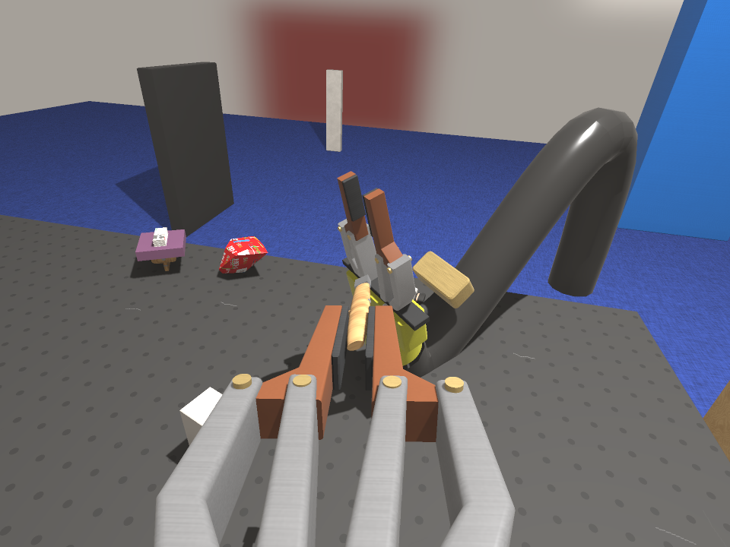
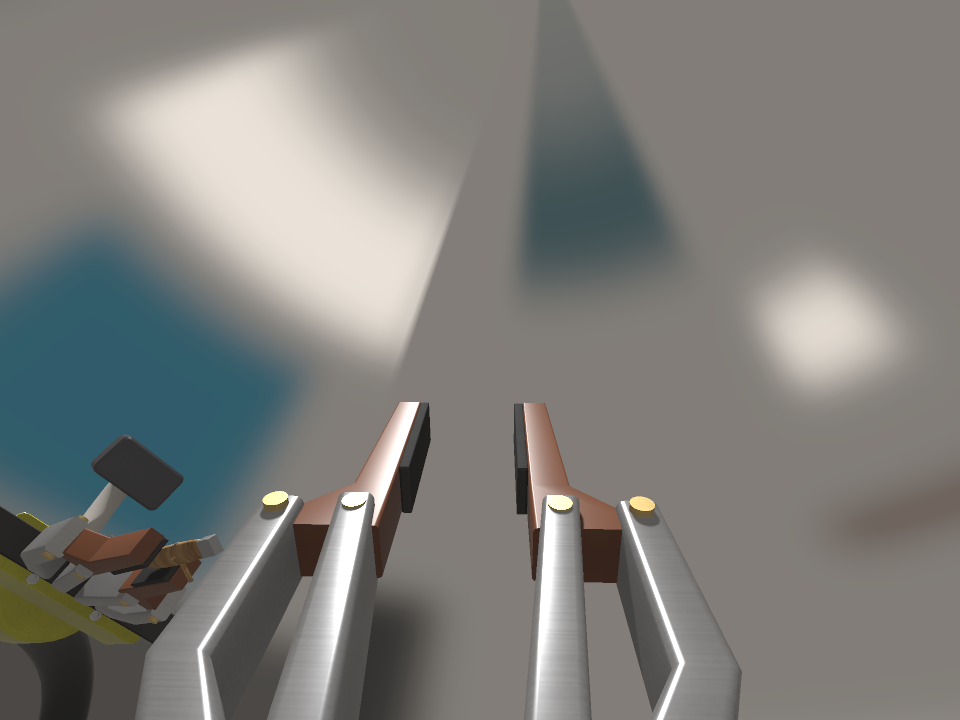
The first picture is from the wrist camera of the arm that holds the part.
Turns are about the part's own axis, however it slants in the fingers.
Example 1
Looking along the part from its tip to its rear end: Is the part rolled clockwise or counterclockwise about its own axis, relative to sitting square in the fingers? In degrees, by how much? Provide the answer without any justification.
clockwise, 25 deg
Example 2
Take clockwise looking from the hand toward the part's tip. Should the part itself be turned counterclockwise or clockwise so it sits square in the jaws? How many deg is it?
clockwise, 25 deg
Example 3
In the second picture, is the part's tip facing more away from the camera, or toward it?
toward
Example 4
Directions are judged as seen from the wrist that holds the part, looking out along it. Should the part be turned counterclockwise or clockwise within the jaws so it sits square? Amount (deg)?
clockwise, 25 deg
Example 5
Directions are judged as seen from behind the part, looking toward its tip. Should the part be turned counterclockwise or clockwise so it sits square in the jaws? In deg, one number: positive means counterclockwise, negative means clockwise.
-25
